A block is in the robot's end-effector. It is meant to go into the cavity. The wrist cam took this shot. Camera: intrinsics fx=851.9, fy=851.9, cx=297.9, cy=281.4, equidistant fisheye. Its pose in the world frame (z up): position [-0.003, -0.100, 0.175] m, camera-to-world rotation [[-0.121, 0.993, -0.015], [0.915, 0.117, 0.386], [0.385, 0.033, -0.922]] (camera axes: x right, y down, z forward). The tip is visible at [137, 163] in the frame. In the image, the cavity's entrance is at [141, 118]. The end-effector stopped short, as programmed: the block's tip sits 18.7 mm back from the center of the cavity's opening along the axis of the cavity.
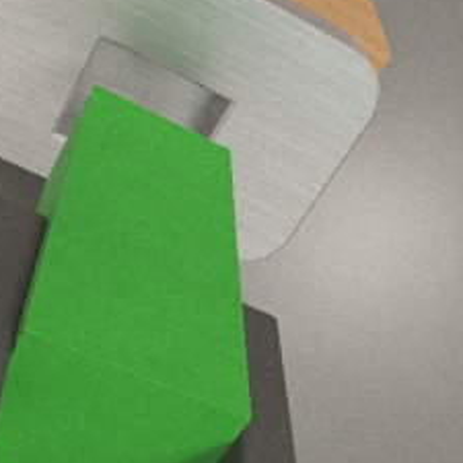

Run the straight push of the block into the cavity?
Yes. It's lined up and straight, so slide it straight in.
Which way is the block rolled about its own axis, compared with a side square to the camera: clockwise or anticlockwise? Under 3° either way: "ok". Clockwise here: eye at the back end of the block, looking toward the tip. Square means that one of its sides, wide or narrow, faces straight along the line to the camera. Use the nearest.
Clockwise
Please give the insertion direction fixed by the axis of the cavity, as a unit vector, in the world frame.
[-0.56, 0.16, -0.82]
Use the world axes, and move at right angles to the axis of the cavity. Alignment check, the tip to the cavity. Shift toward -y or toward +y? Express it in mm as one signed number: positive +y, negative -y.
0
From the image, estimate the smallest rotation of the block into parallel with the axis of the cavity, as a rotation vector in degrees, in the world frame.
[0, 0, 0]
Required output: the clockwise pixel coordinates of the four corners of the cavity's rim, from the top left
[102, 40], [231, 104], [178, 191], [54, 133]
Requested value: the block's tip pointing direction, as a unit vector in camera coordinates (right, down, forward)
[-0.10, -0.56, 0.82]
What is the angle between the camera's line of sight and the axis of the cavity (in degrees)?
23
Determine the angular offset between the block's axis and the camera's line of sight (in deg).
26
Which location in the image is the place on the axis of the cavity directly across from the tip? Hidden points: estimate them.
[134, 163]
